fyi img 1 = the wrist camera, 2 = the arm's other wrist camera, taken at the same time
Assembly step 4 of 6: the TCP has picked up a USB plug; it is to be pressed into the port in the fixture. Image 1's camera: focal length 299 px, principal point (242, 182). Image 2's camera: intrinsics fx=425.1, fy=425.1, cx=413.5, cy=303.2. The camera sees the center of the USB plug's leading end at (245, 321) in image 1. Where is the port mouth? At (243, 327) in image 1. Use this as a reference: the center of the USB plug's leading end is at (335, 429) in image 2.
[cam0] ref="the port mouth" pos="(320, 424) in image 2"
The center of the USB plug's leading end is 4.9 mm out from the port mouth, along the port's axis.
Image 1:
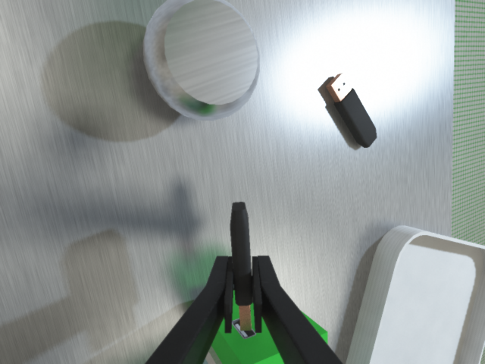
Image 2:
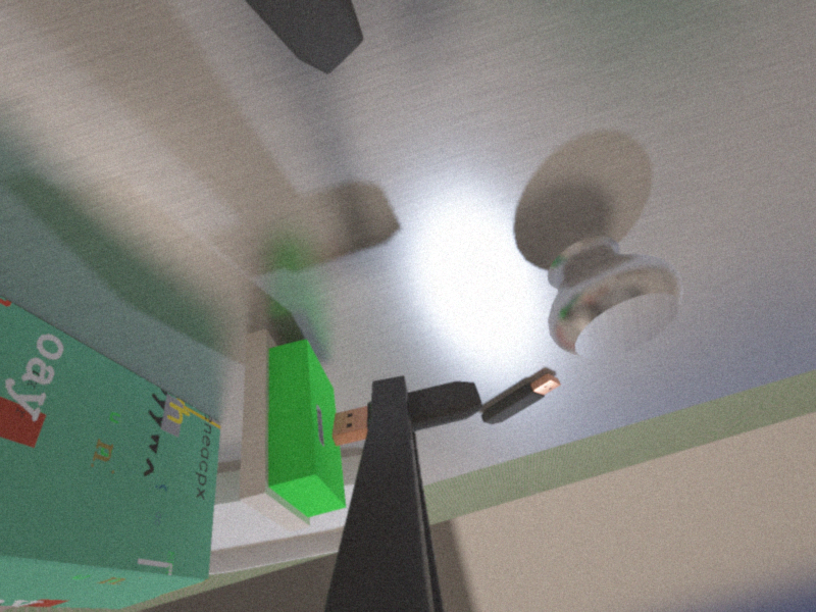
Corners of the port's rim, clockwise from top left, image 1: (231, 321), (241, 318), (255, 334), (244, 338)
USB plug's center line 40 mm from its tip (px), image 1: (240, 230)
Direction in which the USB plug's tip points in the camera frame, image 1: [0.06, 0.98, 0.21]
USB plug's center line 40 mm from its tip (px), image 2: (450, 402)
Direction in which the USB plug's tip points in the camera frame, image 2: [-0.97, 0.23, 0.01]
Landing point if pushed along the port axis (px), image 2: (320, 432)
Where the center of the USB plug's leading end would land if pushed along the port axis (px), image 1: (246, 331)
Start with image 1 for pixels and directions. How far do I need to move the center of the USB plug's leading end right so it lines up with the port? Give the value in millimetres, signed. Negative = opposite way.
-1.3
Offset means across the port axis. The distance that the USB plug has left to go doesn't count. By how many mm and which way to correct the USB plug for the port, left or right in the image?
1.3 mm left
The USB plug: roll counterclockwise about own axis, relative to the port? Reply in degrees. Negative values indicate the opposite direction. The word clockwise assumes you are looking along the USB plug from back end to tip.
-27
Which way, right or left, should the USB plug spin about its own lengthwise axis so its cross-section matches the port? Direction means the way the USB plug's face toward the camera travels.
Right
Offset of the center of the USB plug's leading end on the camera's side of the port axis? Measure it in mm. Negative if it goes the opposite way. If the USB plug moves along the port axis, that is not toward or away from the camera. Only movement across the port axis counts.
2.6
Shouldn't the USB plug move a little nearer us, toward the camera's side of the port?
No
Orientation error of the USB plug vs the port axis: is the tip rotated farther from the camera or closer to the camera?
Farther
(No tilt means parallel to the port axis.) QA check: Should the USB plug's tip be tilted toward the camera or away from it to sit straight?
The tip should be tilted 3° toward the camera.
